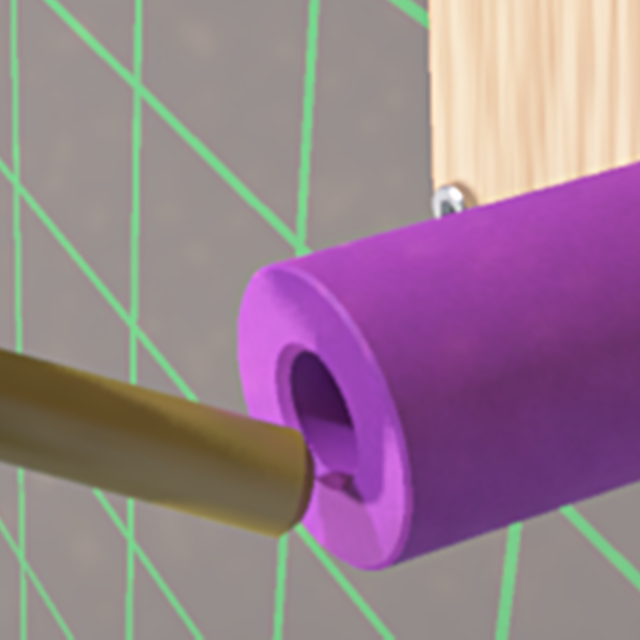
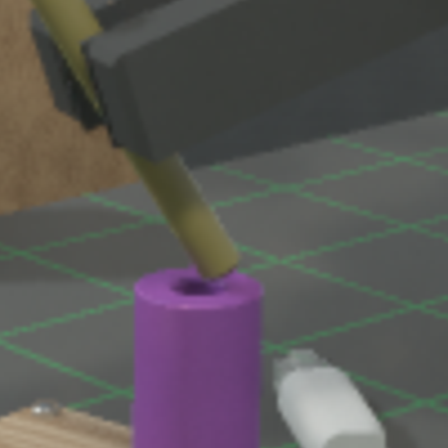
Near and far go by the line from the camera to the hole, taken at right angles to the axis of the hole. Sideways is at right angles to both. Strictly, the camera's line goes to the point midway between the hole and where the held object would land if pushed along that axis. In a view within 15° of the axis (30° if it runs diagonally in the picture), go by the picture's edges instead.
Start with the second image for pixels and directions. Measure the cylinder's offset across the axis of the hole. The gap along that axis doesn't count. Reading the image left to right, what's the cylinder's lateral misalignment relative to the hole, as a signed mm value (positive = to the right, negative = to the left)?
+4.7 mm
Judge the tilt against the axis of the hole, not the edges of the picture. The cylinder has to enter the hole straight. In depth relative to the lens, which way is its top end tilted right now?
Toward the lens
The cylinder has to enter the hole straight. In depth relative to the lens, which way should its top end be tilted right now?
Away from the lens
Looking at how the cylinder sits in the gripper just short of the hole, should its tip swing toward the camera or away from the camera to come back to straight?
Its tip should swing 4.5° toward the camera.
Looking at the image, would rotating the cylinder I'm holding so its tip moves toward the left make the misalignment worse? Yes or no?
No
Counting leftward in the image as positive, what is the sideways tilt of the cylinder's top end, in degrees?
30.6°
